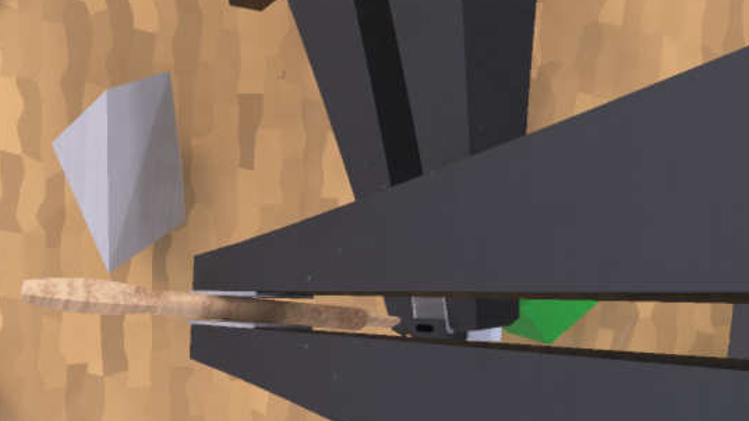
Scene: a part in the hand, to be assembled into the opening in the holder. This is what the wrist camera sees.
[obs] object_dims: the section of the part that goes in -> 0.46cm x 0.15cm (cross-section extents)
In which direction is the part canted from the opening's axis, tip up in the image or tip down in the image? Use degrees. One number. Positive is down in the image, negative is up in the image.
2
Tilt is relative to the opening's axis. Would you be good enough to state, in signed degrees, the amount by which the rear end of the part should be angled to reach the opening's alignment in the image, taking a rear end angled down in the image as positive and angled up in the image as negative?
+2°
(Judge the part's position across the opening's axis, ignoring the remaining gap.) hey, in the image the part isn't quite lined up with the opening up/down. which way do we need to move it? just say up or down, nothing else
down
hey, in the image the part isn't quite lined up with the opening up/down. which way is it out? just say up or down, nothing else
up
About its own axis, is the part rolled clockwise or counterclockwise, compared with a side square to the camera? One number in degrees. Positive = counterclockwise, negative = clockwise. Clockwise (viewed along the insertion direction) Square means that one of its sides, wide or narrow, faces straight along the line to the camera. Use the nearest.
21
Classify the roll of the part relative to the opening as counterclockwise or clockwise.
Counterclockwise
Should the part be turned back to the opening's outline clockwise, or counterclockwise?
clockwise
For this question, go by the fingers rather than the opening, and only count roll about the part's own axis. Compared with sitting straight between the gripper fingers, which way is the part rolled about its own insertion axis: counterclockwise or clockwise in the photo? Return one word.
counterclockwise
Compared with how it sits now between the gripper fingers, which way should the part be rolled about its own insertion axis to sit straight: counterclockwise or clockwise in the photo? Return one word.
clockwise
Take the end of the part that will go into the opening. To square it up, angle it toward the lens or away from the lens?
Away from the lens
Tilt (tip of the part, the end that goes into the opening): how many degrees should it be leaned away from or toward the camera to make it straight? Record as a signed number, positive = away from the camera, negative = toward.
15°
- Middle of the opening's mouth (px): (424, 328)
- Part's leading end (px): (395, 322)
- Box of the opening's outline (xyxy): [415, 324, 433, 332]
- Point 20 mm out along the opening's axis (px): (361, 325)
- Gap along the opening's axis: 8.4 mm
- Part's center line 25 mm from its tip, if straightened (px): (309, 318)
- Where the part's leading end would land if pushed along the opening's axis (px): (420, 323)
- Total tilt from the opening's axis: 15°
